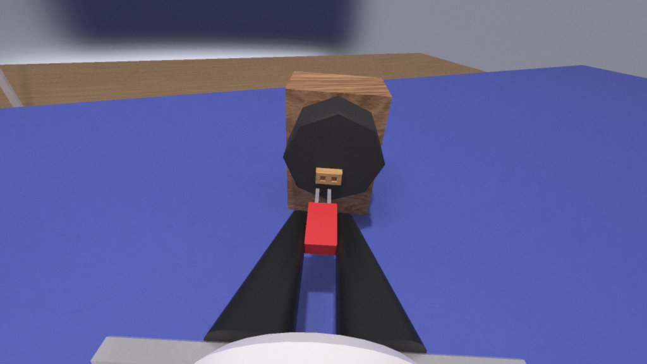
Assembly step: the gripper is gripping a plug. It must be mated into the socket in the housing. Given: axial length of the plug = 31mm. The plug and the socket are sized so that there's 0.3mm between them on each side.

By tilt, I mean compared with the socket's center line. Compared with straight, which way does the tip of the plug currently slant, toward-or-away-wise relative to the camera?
Toward the camera
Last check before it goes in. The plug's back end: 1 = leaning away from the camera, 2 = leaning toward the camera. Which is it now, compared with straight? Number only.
1
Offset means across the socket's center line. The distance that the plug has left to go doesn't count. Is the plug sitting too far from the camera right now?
Yes
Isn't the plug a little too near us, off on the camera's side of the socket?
No
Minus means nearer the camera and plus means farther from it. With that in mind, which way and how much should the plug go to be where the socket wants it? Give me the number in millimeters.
-2.5 mm
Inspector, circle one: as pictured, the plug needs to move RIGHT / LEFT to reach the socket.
Right
